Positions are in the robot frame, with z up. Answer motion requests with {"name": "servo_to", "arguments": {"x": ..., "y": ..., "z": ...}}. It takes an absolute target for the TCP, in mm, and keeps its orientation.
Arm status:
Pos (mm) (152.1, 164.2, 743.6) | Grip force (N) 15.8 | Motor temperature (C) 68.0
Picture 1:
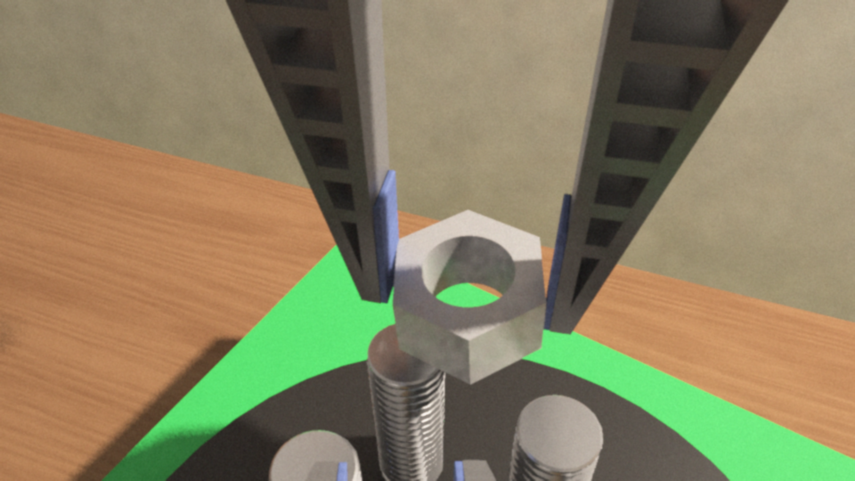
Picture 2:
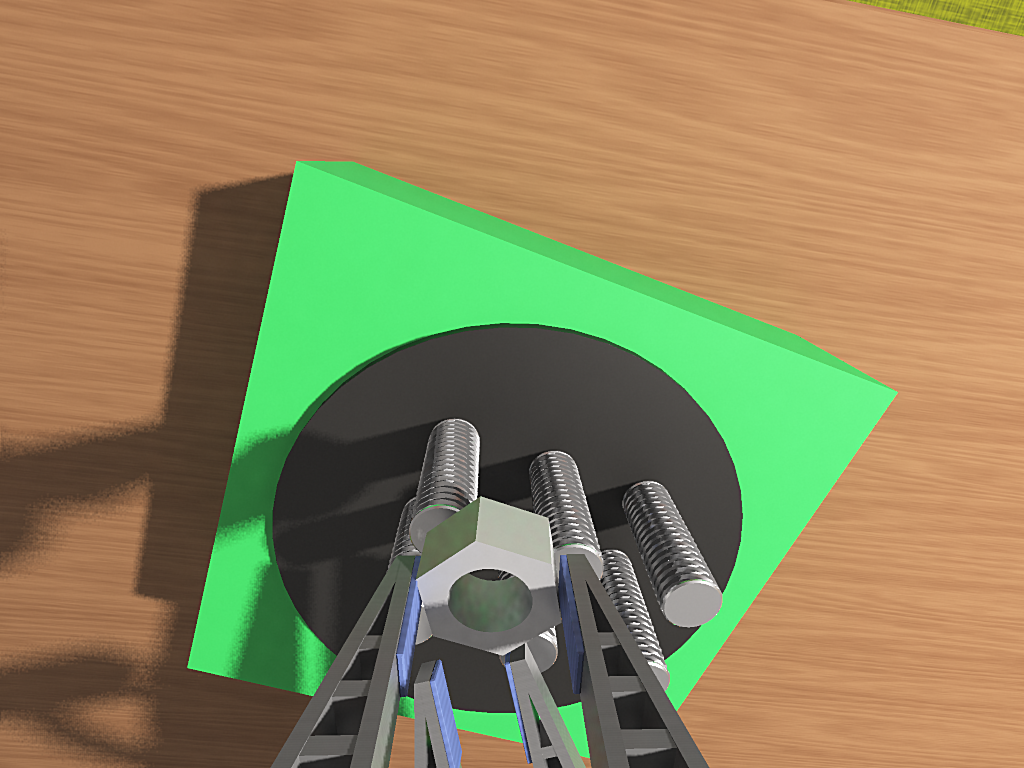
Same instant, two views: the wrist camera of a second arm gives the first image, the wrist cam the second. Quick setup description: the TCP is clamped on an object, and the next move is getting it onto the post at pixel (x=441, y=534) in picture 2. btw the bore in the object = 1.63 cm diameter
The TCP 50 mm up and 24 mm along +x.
{"name": "servo_to", "arguments": {"x": 176.1, "y": 164.2, "z": 793.6}}
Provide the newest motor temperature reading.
68.0 C
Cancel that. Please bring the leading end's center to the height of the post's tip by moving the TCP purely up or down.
{"name": "servo_to", "arguments": {"x": 152.1, "y": 164.2, "z": 733.5}}
